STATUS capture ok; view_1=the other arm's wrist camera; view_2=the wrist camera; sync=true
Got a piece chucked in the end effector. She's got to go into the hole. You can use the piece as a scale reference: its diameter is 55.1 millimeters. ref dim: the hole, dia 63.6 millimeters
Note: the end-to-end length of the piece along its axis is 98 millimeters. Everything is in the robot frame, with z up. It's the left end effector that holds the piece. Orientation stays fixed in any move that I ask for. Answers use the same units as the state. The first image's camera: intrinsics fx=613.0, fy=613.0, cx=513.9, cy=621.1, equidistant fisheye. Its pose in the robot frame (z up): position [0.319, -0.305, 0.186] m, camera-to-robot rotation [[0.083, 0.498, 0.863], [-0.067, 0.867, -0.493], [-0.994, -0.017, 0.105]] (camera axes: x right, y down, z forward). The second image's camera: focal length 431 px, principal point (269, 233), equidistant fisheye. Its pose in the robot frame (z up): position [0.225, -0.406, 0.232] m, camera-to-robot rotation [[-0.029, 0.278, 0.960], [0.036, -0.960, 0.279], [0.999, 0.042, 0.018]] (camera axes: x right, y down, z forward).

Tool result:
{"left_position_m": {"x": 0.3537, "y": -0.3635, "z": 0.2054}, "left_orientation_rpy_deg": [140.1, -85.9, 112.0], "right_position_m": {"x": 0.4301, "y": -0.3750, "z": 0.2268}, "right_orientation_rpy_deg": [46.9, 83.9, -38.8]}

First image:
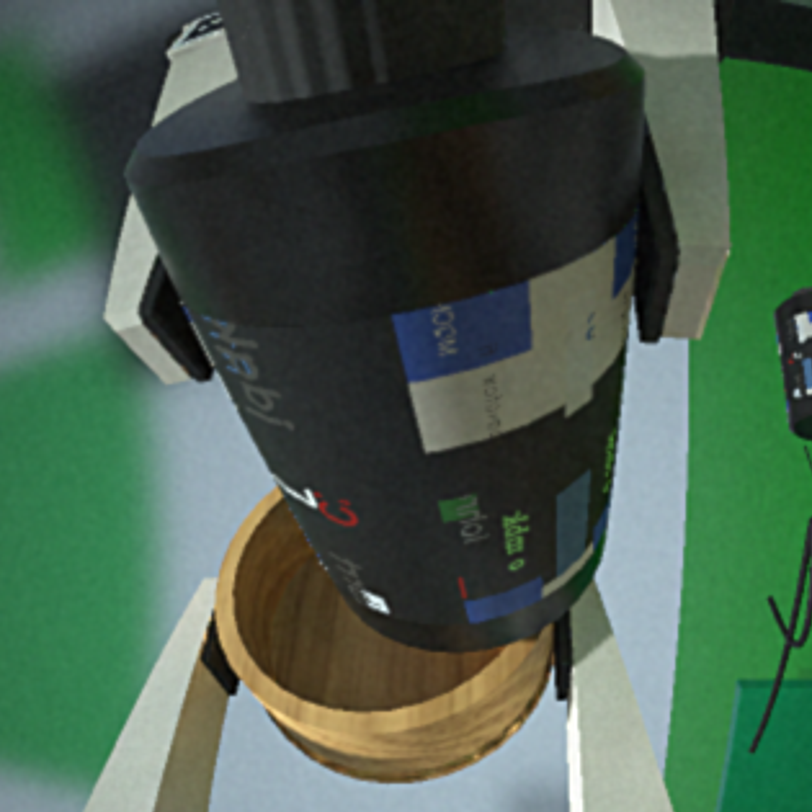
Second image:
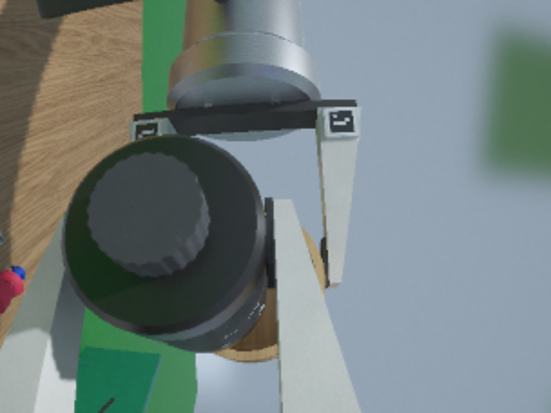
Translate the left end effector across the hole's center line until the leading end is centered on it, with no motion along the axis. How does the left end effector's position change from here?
{"x": -0.0014, "y": 0.0063, "z": 0.0171}
